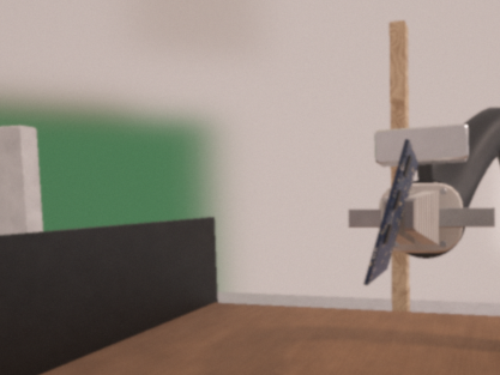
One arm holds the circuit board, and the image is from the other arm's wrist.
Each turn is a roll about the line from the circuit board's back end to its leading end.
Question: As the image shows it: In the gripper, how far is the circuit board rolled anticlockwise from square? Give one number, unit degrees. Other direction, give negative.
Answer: -16

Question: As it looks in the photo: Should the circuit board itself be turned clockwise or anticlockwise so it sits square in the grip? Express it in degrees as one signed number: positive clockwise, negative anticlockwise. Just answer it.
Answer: -16

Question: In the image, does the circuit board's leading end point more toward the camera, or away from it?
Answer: Toward
